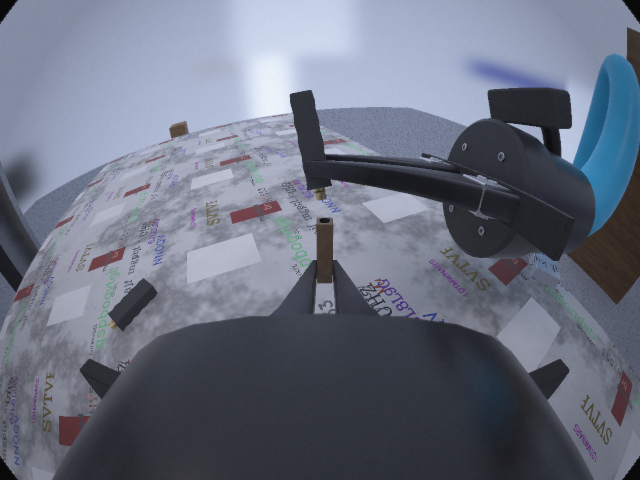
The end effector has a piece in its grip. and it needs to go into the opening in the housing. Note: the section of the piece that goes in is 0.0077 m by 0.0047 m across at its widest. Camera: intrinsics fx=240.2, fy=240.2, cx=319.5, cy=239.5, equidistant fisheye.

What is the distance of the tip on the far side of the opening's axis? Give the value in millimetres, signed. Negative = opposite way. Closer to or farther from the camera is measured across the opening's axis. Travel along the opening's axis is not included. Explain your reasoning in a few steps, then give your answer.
Tip at [321, 199], opening at [324, 220]
Gap along the axis ≈ 10.1 mm
Pushed straight in, it lands at [321, 220]
Its miss has a component of 0.1 px away from the camera
Scale that way ≈ 0.63 px/mm
Offset = 0.1 / 0.63 = 0.2 mm
Answer: 0.2
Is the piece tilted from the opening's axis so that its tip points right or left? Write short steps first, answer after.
Tip at [321, 199]
50 mm back along its center line: [301, 98]
If it were straight, that would be at [320, 91]
The difference has a component of 19.8 px left
At about 2.2 px/mm, that's 19.8 / 2.2 = 9.0 mm
Its rear end leans asin(9.0 / 50) = 10° that way, so its tip points right
Answer: Right
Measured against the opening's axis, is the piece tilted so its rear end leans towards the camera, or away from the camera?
Away
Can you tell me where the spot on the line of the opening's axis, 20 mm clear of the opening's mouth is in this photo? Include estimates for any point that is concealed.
[324, 178]
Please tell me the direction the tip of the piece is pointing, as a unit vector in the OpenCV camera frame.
[0.19, 0.96, 0.21]
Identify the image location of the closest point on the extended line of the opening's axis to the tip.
[324, 199]
